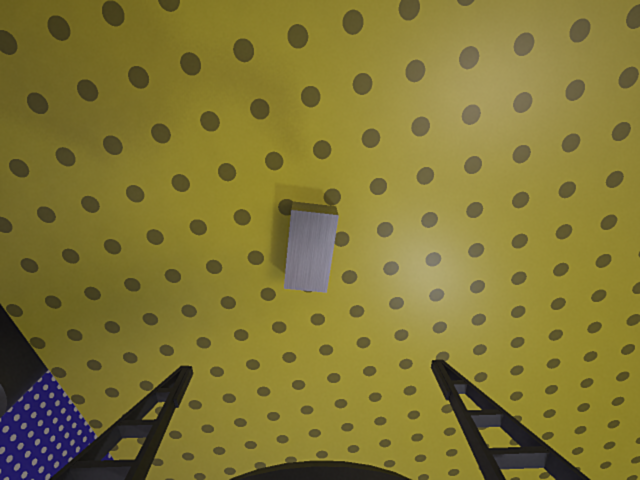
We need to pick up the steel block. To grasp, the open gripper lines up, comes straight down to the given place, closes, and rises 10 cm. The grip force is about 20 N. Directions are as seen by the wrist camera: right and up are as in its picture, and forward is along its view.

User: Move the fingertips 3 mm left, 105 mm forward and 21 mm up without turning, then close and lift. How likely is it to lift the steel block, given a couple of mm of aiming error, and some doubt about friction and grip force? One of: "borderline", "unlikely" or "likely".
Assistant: unlikely

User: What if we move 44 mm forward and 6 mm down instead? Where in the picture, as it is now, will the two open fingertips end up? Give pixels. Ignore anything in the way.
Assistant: (224, 347) and (404, 343)

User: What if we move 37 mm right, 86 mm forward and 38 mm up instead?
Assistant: (293, 265) and (439, 262)

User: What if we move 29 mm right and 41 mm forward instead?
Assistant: (273, 339) and (456, 335)

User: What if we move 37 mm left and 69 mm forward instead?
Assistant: (179, 326) and (338, 322)
